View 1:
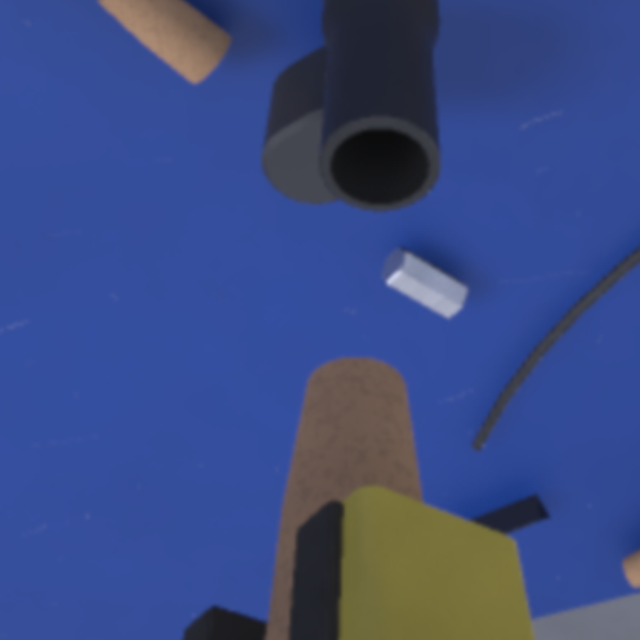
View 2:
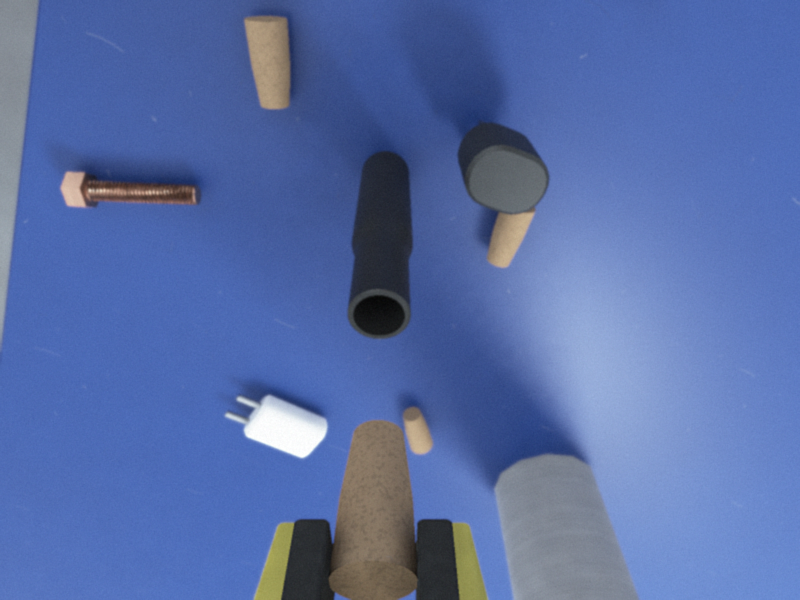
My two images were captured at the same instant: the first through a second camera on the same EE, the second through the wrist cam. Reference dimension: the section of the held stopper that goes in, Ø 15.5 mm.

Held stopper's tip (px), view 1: (356, 389)
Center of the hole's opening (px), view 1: (379, 167)
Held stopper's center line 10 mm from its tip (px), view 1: (354, 462)
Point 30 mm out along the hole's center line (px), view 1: (379, 312)
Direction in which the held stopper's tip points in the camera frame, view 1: [0.00, -0.59, 0.81]
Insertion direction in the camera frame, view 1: [0.00, -0.59, 0.81]
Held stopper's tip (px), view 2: (378, 436)
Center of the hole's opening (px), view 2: (379, 315)
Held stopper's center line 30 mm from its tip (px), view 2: (373, 567)
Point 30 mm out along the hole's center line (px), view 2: (375, 389)
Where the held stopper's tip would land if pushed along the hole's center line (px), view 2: (382, 322)
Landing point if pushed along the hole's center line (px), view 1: (362, 164)

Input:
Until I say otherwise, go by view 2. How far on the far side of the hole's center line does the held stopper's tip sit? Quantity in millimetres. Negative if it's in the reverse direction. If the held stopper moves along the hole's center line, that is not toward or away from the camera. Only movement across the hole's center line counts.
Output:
2.5

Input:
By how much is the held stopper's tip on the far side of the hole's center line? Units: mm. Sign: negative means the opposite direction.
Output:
2.5

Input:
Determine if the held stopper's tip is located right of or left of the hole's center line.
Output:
Right

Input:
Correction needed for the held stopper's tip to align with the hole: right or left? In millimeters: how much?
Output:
Left, 1.2 mm

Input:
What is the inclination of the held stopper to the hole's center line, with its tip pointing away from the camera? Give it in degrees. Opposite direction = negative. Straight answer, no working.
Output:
0

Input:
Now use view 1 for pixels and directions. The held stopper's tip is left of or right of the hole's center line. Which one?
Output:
Left

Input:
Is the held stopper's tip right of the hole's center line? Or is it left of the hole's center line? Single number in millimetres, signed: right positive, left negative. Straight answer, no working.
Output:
-2.7
